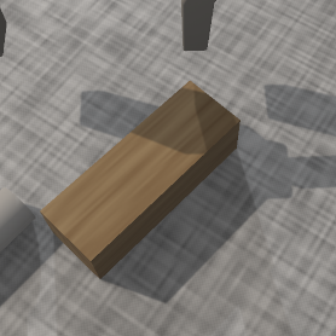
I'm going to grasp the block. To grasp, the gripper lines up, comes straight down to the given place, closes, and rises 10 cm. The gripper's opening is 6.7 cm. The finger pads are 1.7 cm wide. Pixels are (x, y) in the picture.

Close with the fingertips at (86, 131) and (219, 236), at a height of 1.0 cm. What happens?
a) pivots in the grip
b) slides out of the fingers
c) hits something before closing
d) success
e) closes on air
d
